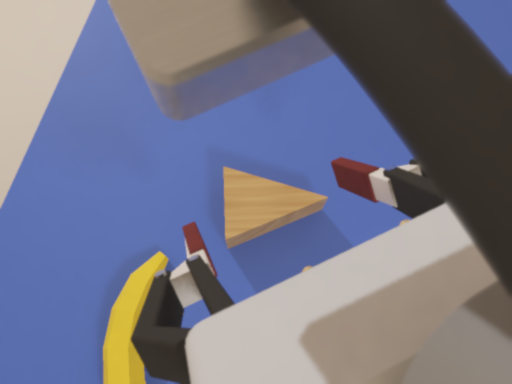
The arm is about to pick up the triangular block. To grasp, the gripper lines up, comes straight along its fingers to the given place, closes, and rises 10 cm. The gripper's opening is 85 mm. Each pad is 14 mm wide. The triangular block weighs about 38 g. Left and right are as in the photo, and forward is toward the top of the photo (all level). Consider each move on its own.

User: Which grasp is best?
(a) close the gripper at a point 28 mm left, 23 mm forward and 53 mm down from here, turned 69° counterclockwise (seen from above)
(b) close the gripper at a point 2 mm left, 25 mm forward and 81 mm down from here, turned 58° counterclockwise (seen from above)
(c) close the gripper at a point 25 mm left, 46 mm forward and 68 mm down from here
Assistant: (b)
